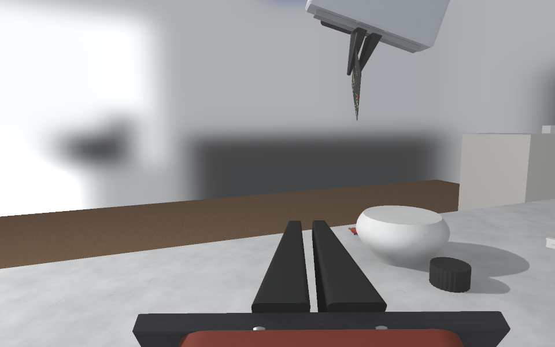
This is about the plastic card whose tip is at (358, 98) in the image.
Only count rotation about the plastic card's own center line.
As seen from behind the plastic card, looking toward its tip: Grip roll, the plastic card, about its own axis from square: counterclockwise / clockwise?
clockwise

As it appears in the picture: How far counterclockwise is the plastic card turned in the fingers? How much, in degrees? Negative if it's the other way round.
+22
